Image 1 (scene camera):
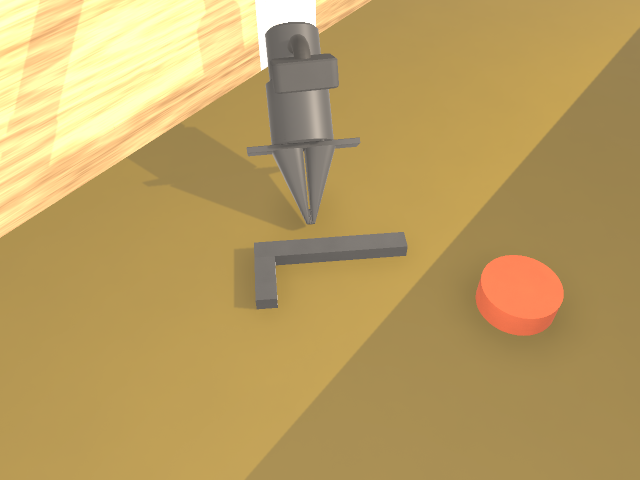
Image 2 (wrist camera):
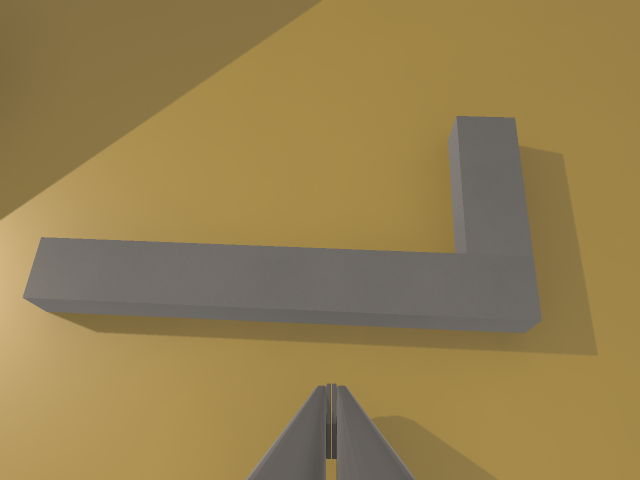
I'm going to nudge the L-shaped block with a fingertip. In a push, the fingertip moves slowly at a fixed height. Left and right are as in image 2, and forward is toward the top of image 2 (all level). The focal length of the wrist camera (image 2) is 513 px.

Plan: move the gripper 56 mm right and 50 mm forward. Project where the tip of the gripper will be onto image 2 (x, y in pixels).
[517, 228]

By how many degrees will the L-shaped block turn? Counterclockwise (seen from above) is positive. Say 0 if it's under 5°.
18
